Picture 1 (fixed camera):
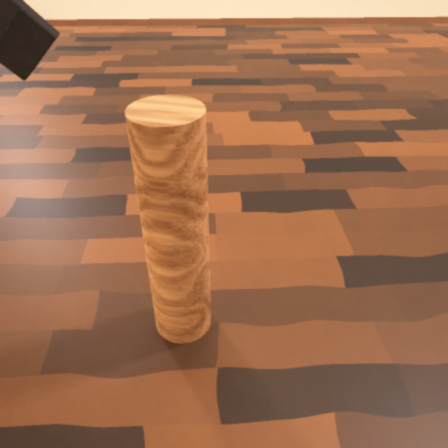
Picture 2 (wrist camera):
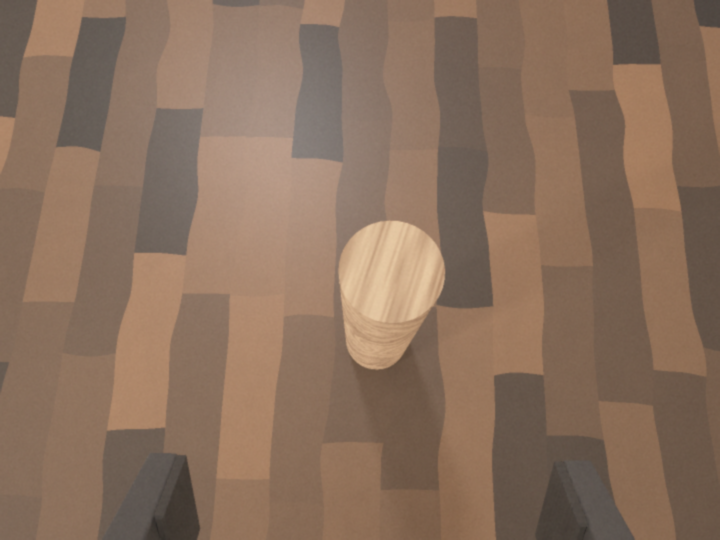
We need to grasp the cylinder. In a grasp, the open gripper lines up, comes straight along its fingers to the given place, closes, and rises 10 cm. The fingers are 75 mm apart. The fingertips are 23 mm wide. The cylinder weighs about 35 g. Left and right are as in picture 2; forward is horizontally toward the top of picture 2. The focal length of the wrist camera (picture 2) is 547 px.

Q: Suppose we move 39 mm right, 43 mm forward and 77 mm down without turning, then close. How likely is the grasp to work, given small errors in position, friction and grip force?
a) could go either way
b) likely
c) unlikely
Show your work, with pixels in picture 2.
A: Open fingertips: [367, 345] and [569, 348]
Their height above the table: 33 mm
Way in: a finger hits the cylinder at [368, 348].
Answer: c

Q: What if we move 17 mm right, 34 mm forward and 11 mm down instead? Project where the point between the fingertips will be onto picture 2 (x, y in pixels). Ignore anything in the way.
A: [436, 344]

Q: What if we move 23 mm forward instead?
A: [368, 386]

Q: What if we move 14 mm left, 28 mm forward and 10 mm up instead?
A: [302, 360]

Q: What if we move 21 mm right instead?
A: [466, 495]

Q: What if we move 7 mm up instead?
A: [369, 499]

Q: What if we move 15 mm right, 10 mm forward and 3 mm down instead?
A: [436, 444]
